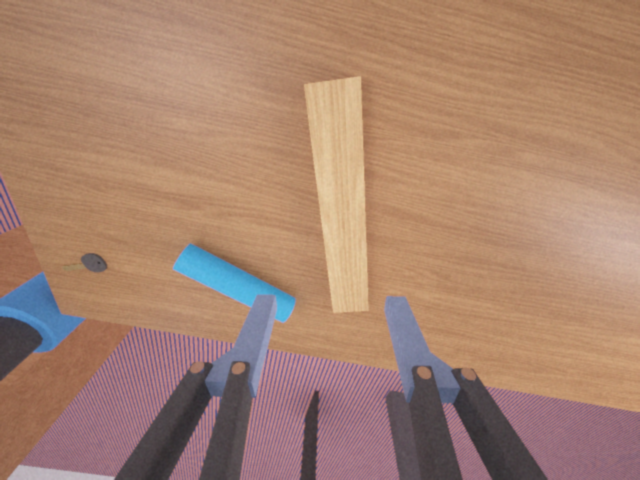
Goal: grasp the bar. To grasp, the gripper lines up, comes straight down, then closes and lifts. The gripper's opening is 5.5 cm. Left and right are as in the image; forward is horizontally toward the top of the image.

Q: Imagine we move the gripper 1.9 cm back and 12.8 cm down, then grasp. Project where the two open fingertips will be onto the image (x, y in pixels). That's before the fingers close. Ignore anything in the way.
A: (302, 222) and (358, 222)

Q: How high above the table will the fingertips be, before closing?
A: 1.0 cm

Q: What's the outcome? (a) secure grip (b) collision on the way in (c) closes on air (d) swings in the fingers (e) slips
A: b

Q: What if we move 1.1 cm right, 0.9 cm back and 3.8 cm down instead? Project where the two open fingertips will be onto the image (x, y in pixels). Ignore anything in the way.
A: (305, 271) and (390, 272)

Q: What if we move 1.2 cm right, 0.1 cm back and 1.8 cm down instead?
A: (303, 281) and (400, 282)

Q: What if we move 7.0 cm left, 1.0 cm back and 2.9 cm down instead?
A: (176, 278) and (261, 278)

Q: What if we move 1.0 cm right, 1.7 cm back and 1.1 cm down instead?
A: (299, 310) and (395, 312)
